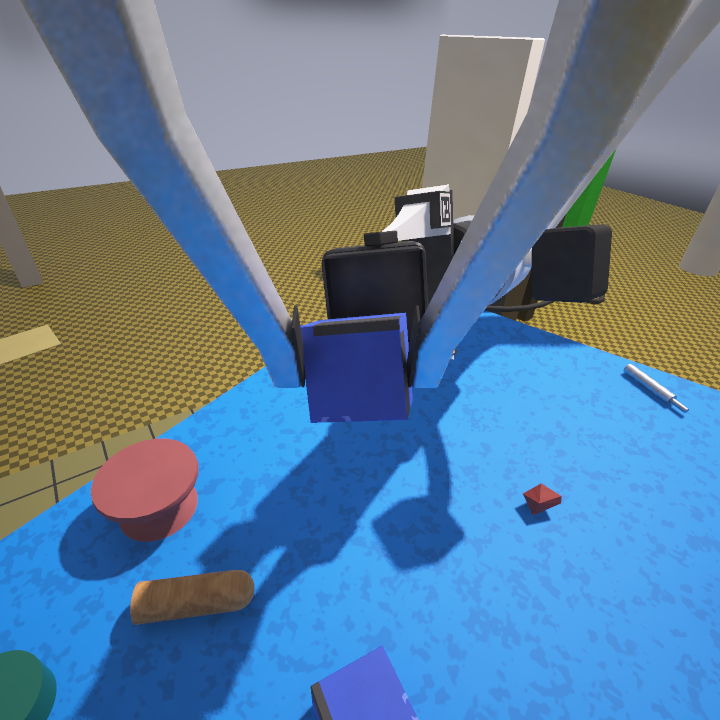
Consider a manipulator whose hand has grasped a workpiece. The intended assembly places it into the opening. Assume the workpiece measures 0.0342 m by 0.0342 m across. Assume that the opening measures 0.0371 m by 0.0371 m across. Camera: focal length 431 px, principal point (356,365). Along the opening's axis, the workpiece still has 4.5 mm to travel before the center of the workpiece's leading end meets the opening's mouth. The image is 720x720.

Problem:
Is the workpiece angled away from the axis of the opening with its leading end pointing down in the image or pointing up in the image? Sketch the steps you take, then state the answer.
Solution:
Leading end at (366,359)
20 mm back along its center line: (355,369)
If it were straight, that would be at (364,375)
The difference has a component of 5.5 px up in the image
At about 2.72 px/mm, that's 5.5 / 2.72 = 2.0 mm
Its back end leans asin(2.0 / 20) = 6° that way, so its leading end points down in the image
Answer: down
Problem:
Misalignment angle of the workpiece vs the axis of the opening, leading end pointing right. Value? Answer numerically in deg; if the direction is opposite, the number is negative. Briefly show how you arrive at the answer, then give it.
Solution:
Leading end at (366,359)
20 mm back along its center line: (355,369)
If it were straight, that would be at (364,375)
The difference has a component of 8.6 px left
At about 2.86 px/mm, that's 8.6 / 2.86 = 3.0 mm
Its back end leans asin(3.0 / 20) = 9° that way, so its leading end points right
Answer: 9
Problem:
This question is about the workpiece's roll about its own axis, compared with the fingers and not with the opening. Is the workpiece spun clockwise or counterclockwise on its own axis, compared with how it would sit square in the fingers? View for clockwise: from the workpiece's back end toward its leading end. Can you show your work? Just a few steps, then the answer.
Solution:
Across its leading end, its midline runs from (361,316) to (370,401)
Square in the fingers, that would run from (366,316) to (365,401)
So it's rolled about 6° counterclockwise
Answer: counterclockwise
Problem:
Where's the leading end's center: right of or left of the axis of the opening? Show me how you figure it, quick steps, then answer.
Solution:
Leading end at (366,359), opening at (376,303)
Gap along the axis ≈ 4.5 mm
Pushed straight in, it lands at (366,356)
Its miss has a component of 9.8 px left
Scale that way ≈ 2.52 px/mm
Offset = 9.8 / 2.52 = 3.9 mm
Answer: left
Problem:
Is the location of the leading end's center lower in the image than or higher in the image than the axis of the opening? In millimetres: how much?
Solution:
lower, 21.4 mm
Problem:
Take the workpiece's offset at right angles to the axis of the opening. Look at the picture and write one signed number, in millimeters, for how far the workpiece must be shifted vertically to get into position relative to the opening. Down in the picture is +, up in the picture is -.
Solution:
-21.4 mm
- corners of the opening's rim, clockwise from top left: (324,259), (422,250), (426,346), (334,353)
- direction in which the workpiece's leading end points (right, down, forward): [0.20, -0.19, 0.96]
